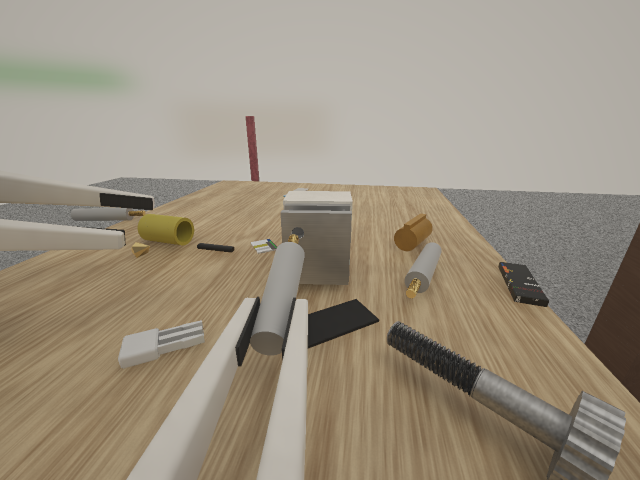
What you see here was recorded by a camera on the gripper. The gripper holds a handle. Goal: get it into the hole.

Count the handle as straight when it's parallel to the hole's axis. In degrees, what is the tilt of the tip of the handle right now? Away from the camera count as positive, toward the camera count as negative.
-9°

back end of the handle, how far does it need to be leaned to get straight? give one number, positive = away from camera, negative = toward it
-9°

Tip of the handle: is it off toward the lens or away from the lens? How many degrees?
Toward the lens, 9°

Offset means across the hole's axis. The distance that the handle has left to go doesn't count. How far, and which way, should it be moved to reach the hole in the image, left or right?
2 mm right

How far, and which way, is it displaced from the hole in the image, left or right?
2 mm left
